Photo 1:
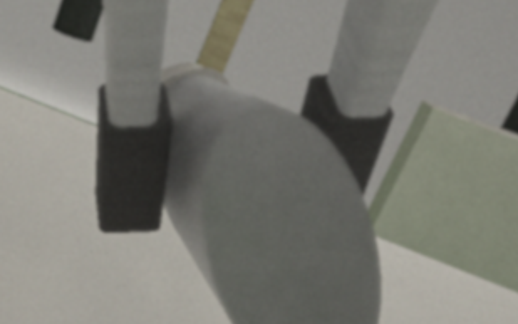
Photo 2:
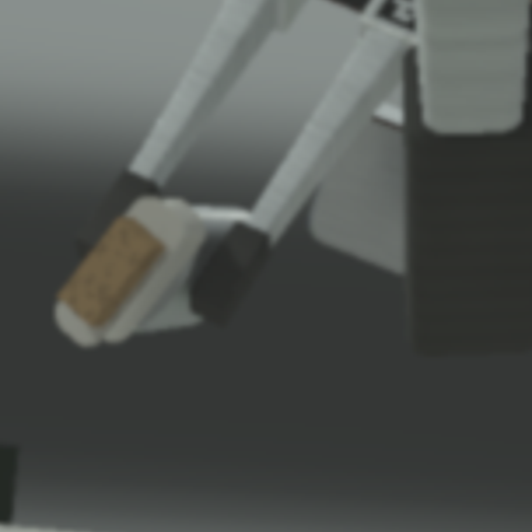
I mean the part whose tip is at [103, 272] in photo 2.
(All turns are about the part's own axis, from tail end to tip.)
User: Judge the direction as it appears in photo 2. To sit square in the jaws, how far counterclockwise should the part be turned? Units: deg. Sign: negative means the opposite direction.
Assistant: 16.0
